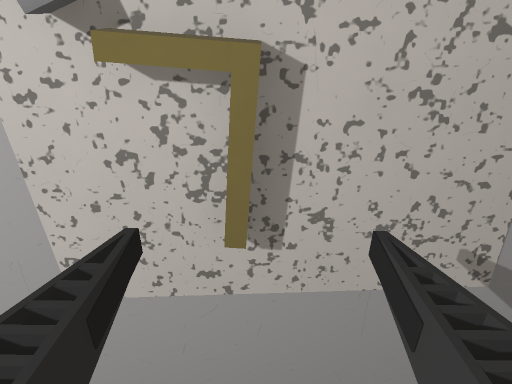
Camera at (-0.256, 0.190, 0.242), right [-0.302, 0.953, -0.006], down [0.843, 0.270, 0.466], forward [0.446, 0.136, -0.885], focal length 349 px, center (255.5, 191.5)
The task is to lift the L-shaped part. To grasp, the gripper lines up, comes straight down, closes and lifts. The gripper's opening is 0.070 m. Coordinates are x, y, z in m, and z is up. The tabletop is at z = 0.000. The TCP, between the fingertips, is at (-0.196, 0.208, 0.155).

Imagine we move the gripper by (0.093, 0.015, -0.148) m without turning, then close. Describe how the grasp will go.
It's held firmly, and lifts cleanly.

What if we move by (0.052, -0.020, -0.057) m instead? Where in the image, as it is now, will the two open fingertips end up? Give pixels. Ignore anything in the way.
(119, 244) and (257, 246)

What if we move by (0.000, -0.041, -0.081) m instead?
(107, 123) and (248, 124)

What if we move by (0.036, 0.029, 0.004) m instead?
(204, 346) and (403, 349)

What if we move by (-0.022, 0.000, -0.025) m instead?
(172, 147) and (377, 149)
